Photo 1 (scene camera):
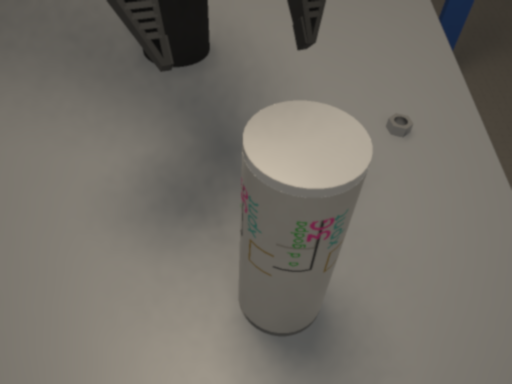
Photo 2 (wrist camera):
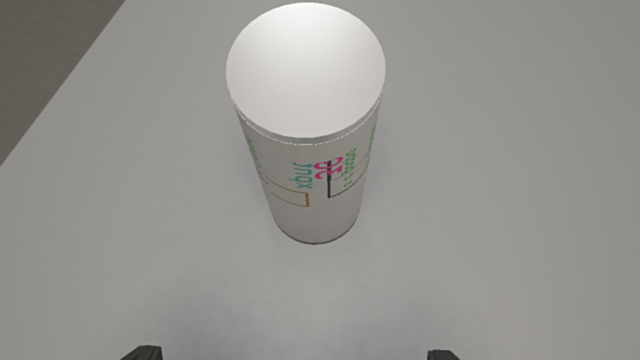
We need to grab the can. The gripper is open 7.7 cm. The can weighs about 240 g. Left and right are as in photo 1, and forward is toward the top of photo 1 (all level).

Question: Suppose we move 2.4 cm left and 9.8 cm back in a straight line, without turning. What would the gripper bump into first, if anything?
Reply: The can
